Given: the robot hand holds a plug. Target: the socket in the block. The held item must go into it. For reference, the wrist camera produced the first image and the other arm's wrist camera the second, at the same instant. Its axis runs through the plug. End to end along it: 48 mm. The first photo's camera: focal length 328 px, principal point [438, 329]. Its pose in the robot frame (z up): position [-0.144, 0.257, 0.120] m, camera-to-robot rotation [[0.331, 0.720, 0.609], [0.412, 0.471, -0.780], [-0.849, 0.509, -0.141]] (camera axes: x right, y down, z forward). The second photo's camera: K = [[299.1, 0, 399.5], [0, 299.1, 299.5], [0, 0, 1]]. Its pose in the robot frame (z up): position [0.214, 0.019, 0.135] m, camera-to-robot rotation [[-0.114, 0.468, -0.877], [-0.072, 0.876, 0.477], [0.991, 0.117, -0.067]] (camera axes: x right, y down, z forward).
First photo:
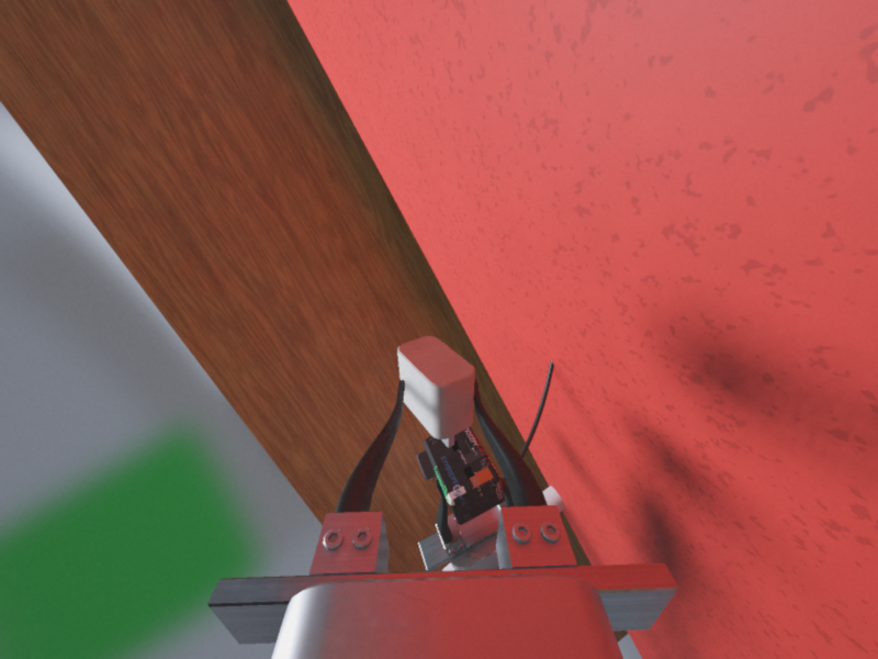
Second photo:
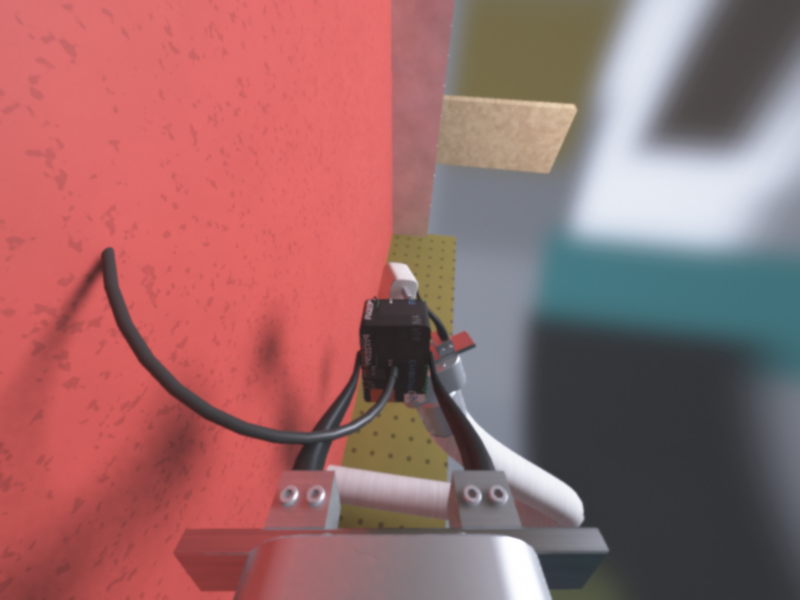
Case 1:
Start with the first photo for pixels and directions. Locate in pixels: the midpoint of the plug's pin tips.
[436, 429]

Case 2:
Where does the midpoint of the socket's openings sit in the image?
[462, 458]

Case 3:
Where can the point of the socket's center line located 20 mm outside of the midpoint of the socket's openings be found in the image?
[456, 441]

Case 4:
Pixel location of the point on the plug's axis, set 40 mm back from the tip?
[434, 371]

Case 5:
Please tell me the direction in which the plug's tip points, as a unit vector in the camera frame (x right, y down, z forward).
[0.02, 0.87, 0.49]

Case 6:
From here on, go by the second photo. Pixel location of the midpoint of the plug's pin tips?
[405, 310]

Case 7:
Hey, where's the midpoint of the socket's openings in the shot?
[392, 338]

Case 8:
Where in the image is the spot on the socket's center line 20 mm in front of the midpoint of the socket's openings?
[392, 321]

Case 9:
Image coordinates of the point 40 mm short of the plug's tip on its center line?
[394, 287]

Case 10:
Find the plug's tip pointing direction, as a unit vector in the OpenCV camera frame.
[0.24, 0.51, -0.83]

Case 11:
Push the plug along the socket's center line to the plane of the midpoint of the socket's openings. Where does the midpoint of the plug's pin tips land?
[407, 351]

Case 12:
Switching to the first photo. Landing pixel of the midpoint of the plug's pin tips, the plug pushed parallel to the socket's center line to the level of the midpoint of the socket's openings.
[455, 478]

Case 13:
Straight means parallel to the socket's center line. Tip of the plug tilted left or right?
Left

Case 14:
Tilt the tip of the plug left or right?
Right

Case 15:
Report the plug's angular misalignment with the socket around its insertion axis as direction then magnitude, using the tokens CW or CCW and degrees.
CCW 12

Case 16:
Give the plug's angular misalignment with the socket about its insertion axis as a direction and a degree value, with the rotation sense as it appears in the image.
anticlockwise 12 deg

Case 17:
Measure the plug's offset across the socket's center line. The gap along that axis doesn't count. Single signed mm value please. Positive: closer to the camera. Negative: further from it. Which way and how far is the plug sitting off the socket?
11

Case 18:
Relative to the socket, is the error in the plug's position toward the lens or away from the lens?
Toward the lens

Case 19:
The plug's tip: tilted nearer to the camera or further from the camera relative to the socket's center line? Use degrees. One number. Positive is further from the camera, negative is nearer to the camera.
-4

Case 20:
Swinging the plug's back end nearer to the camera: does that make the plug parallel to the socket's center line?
Yes

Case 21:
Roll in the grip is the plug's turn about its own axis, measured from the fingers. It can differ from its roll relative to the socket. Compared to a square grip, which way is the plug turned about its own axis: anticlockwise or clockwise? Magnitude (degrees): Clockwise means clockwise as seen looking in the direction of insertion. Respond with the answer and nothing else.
Anticlockwise, 32°
